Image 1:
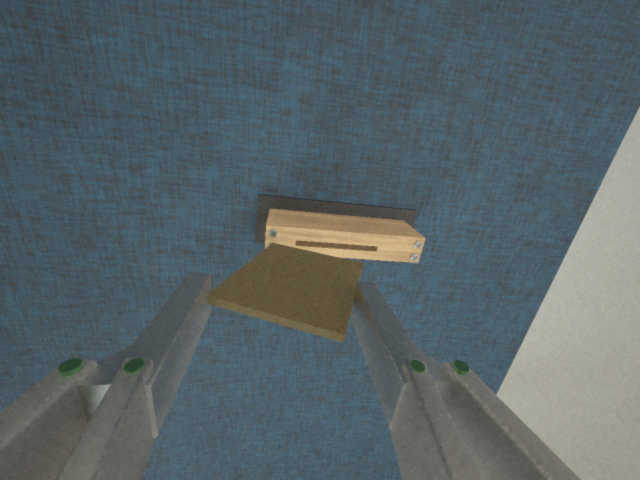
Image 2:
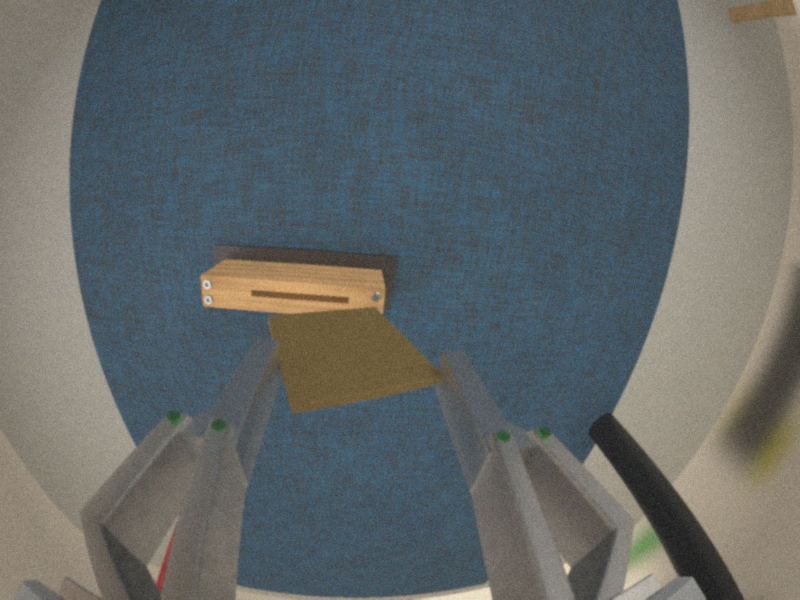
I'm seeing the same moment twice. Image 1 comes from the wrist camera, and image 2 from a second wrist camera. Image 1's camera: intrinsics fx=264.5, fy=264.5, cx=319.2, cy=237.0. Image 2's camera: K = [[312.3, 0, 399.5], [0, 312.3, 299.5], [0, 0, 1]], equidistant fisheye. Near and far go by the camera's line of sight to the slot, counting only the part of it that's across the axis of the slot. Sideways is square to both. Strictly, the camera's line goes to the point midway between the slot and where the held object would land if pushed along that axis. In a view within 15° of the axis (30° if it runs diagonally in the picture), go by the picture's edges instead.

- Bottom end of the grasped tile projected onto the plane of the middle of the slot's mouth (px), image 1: [313, 242]
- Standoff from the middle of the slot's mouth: 21 mm
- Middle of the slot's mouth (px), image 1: [337, 246]
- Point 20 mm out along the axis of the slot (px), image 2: [292, 308]
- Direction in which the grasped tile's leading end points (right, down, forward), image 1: [0.25, -0.31, 0.92]
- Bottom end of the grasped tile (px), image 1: [316, 255]

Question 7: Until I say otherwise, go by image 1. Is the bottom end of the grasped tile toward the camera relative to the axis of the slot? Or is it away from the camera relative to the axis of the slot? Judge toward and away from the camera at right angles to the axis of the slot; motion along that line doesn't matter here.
Toward
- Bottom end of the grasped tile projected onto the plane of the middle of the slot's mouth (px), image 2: [327, 300]
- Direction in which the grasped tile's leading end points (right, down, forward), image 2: [-0.46, -0.38, 0.80]

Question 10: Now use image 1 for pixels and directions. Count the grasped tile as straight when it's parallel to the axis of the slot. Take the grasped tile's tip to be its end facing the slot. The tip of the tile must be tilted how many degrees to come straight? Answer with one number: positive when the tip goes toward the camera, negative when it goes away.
+10°

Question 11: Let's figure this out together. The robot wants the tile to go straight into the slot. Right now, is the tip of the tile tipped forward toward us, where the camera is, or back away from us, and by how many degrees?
Back away from us, 10 degrees.
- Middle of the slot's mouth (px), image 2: [298, 296]
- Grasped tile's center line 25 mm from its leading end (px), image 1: [305, 270]

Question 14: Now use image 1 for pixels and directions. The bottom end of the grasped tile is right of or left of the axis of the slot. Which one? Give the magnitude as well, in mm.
17 mm left

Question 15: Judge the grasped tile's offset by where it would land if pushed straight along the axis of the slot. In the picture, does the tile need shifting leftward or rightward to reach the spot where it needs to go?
It needs shifting rightward.
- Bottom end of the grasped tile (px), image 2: [323, 314]

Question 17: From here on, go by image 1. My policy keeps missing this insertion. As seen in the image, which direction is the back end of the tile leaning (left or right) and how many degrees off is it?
Left, 19 degrees

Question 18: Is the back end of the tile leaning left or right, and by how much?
Left, 19°
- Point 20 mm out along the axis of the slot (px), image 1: [342, 257]
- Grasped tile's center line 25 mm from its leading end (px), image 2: [336, 334]
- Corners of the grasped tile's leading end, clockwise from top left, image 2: [267, 315], [375, 306], [374, 313], [268, 322]
